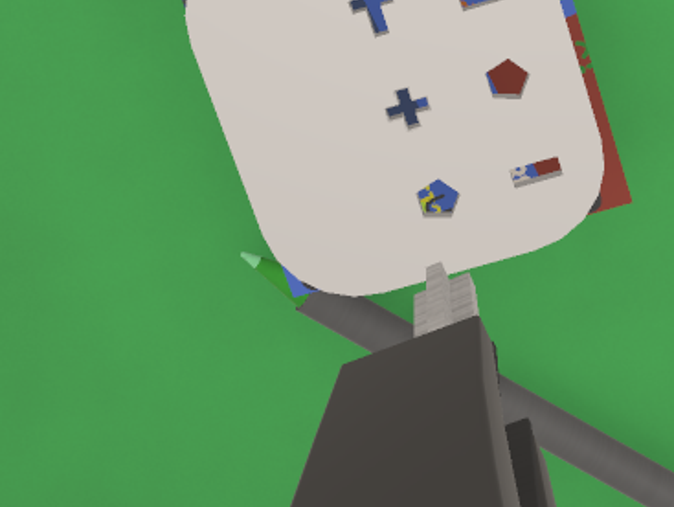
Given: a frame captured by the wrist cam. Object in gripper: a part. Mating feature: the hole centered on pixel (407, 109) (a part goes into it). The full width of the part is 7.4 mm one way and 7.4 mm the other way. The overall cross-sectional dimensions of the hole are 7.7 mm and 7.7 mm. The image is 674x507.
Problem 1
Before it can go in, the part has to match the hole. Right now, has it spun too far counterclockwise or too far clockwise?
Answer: counterclockwise
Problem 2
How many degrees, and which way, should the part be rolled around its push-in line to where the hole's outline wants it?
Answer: 5.4° clockwise.
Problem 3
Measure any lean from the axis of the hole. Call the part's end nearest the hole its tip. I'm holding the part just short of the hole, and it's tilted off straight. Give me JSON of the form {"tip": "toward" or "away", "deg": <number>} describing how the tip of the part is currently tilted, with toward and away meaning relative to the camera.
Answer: {"tip": "away", "deg": 8.0}
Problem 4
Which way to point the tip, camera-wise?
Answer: Toward the camera.
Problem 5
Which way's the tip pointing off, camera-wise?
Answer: Away from the camera.
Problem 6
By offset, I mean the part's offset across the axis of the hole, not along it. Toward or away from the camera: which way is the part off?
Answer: Toward the camera
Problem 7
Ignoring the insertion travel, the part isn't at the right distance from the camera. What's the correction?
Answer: Move it farther from the camera.
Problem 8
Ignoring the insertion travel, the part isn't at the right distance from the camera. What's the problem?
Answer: It's too close to the camera.
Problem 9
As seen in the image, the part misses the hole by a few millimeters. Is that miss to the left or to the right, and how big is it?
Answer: To the right, 6.5 mm
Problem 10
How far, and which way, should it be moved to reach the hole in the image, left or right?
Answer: 6.5 mm left
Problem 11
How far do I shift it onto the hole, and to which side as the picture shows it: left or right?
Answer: 6.5 mm to the left
